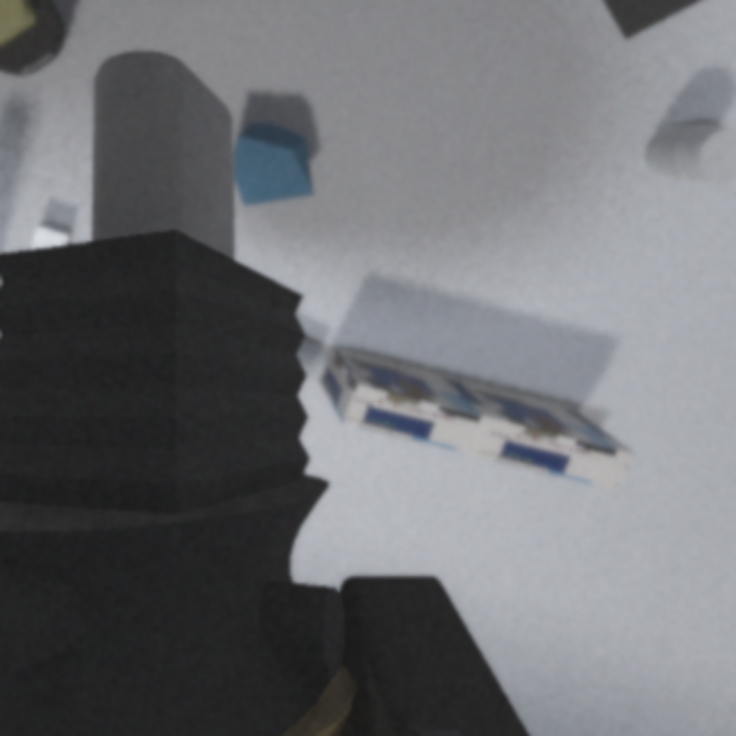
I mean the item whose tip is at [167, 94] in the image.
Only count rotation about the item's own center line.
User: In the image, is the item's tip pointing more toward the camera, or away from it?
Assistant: away
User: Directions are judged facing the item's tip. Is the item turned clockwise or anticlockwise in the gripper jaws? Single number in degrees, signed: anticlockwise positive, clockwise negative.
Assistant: -28
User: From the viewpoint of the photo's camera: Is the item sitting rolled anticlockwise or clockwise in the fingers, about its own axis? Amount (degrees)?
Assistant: anticlockwise, 28 degrees
